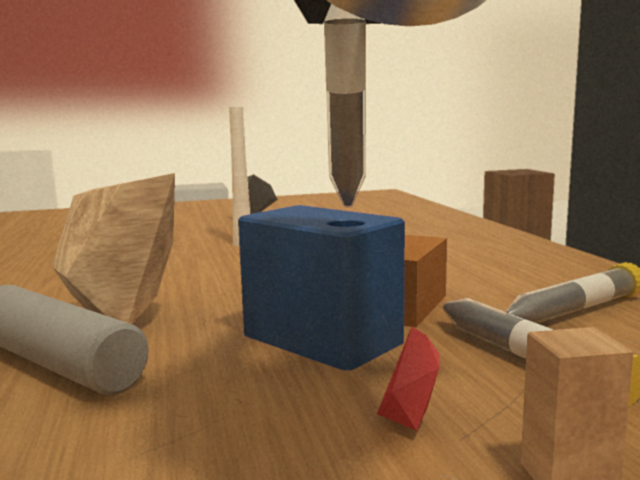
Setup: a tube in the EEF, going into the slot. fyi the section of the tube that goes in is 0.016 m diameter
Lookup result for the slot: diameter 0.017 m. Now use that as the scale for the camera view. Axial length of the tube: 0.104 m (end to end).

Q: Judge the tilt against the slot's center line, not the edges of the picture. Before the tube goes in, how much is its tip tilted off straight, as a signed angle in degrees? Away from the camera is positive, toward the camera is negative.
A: +15°
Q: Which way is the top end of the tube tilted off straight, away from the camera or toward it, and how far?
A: Toward the camera, 15 degrees
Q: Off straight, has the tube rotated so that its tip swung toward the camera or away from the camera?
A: Away from the camera
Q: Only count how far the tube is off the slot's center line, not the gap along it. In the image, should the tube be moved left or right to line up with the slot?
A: Left
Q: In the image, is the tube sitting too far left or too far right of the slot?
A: Right
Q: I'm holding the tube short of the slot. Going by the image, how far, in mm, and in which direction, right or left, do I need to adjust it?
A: 1 mm, left
